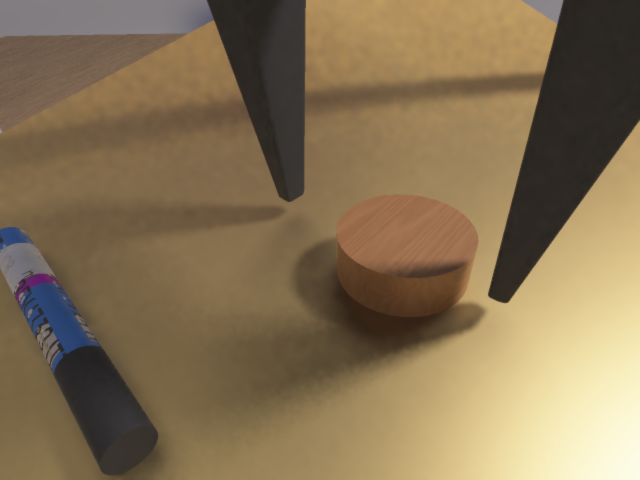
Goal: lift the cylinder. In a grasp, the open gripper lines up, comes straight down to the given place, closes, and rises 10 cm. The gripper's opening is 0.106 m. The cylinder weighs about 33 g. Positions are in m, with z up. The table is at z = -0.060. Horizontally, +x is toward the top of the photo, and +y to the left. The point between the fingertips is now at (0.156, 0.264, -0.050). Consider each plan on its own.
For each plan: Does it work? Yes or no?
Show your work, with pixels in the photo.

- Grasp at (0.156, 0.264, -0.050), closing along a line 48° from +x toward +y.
Open fingertips: (297, 198) and (493, 288)
Their height above the table: 0.010 m
Way in: clear.
The fingers overlap it by 0.011 m from their tips.
Width at the pads: 0.057 m
Once gripped, the pads press on it head-on.
Weight: about 33 g
Center of mass: (403, 250), 0.003 m horizontally from the middle of where it's gripped
The pads can hold that.
Answer: Yes

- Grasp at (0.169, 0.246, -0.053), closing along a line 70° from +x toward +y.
Open fingertips: (311, 204) and (532, 241)
Their height above the table: 0.007 m
Way in: clear.
The fingers overlap it by 0.014 m from their tips.
They meet a corner or a slope.
That's too steep for friction to hold.
Answer: No

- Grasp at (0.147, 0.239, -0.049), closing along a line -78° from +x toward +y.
Open fingertips: (320, 263) and (549, 225)
Their height above the table: 0.011 m
Way in: clear.
The fingers overlap it by 0.010 m from their tips.
Width at the pads: 0.057 m
Once gripped, the pads press on it head-on.
Weight: about 33 g
Center of mass: (403, 250), 0.000 m horizontally from the middle of where it's gripped
The pads can hold that.
Answer: Yes

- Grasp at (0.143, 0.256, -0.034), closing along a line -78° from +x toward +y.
Open fingertips: (275, 242) and (523, 203)
Their height above the table: 0.026 m
Way in: clear.
Between the pads: nothing. They close 0.005 m short of it.
Answer: No

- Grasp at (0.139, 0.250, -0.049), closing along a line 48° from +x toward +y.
Open fingertips: (323, 212) and (550, 317)
Their height above the table: 0.011 m
Way in: clear.
The fingers overlap it by 0.010 m from their tips.
Width at the pads: 0.057 m
Once gripped, the pads press on it head-on.
Weight: about 33 g
Center of mass: (403, 250), 0.001 m horizontally from the middle of where it's gripped
The pads can hold that.
Answer: Yes

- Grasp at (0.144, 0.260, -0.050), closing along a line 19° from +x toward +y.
Open fingertips: (346, 192) and (464, 344)
Their height above the table: 0.010 m
Way in: clear.
The fingers overlap it by 0.011 m from their tips.
Width at the pads: 0.056 m
Once gripped, the pads press on it head-on.
Weight: about 33 g
Center of mass: (403, 250), 0.005 m horizontally from the middle of where it's gripped
The pads can hold that.
Answer: Yes
